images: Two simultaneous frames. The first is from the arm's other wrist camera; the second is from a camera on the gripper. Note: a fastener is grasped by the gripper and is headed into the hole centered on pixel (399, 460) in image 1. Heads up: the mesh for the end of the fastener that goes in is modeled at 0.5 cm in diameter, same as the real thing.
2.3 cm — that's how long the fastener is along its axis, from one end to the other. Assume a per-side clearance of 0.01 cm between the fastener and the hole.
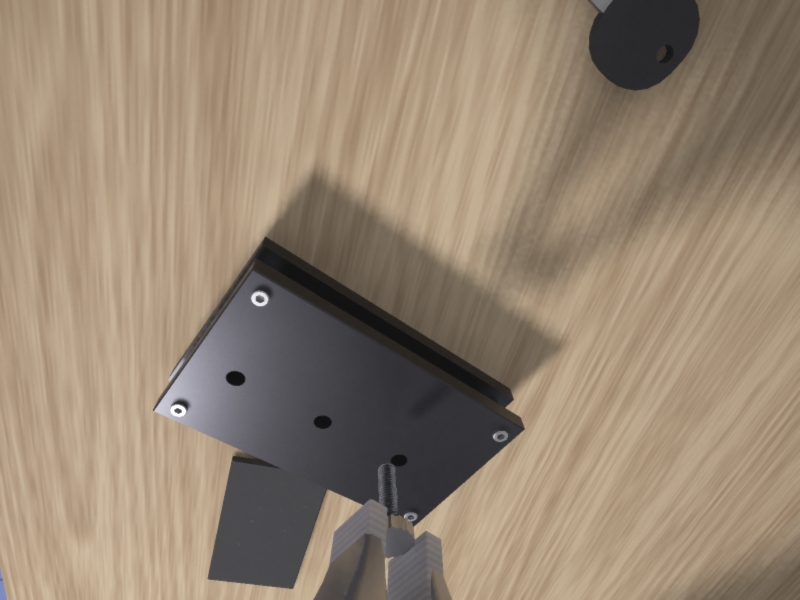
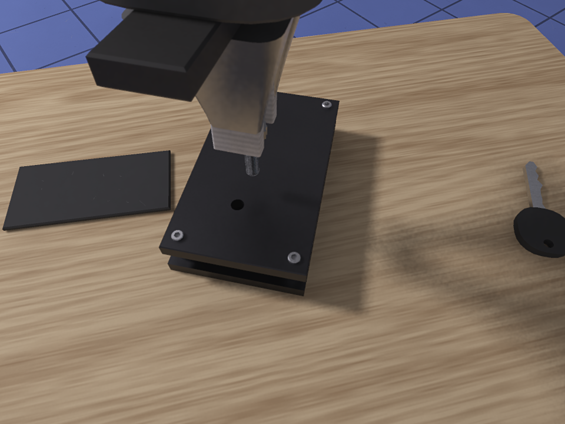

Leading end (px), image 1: (386, 468)
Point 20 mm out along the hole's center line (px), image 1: (403, 516)
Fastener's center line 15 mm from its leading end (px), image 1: (389, 514)
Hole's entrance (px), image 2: (237, 204)
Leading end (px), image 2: (252, 171)
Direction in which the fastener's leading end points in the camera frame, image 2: [-0.01, 0.55, 0.83]
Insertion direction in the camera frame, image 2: [-0.01, 0.55, 0.83]
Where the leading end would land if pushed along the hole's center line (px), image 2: (254, 189)
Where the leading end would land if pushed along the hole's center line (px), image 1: (385, 439)

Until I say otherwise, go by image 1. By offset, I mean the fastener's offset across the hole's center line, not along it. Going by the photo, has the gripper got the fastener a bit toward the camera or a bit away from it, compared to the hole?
A bit toward the camera, 9.1 mm.

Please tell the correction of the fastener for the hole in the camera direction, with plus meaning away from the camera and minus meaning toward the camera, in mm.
+9.1 mm

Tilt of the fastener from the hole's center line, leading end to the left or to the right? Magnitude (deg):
0 degrees
